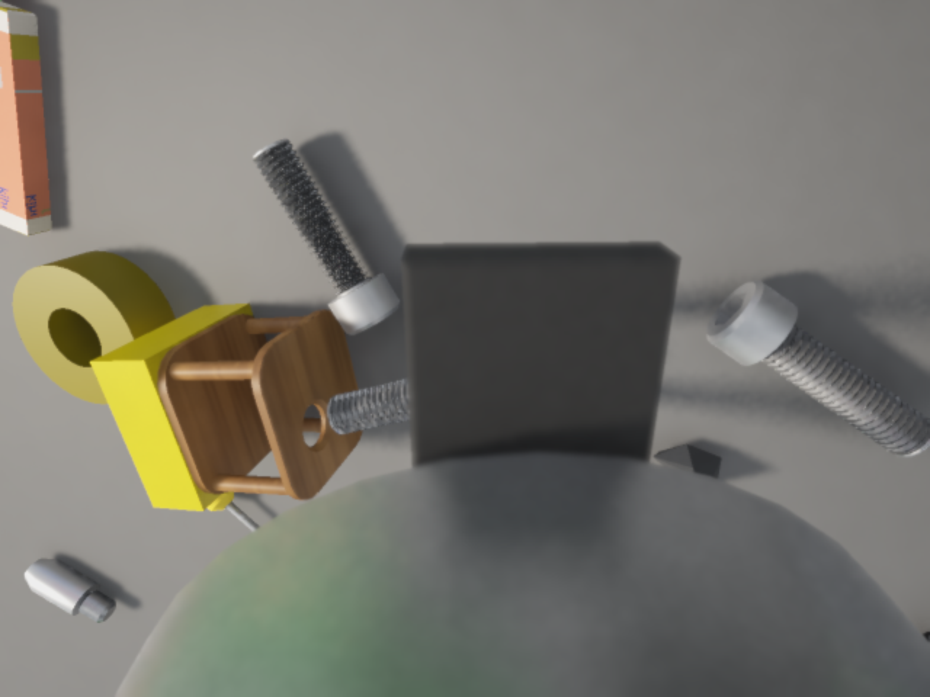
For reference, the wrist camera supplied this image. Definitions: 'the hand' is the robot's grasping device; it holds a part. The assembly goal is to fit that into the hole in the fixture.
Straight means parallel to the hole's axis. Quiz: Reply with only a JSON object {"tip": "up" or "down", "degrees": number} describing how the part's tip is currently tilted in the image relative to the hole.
{"tip": "down", "degrees": 12}
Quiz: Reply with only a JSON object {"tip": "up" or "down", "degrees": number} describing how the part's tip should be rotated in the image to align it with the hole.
{"tip": "up", "degrees": 12}
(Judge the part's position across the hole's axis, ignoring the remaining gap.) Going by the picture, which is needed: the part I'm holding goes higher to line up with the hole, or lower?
lower
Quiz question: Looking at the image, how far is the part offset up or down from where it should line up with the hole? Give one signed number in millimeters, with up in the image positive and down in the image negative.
+3.2 mm
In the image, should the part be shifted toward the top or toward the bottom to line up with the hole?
Toward the bottom
